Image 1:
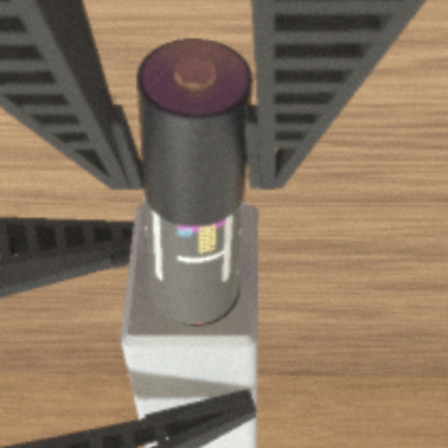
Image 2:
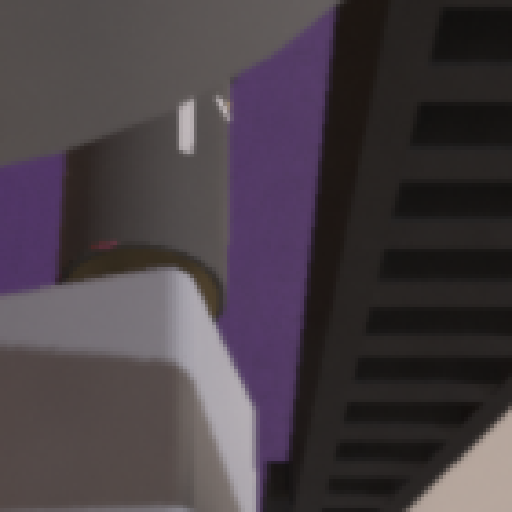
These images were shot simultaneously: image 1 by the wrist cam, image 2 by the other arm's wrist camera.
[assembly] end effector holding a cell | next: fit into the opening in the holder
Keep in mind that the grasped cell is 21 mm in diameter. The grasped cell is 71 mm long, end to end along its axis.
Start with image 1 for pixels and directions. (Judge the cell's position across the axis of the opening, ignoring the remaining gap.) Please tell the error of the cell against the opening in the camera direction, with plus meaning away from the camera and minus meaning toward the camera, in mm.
-4.4 mm
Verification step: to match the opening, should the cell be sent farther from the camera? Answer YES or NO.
YES
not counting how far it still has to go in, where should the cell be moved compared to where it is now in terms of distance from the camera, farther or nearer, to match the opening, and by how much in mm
farther, 4.4 mm
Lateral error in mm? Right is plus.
-1.0 mm
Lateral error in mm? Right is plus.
-1.0 mm
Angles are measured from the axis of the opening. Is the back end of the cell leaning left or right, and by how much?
Right, 3°
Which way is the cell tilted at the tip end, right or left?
Left
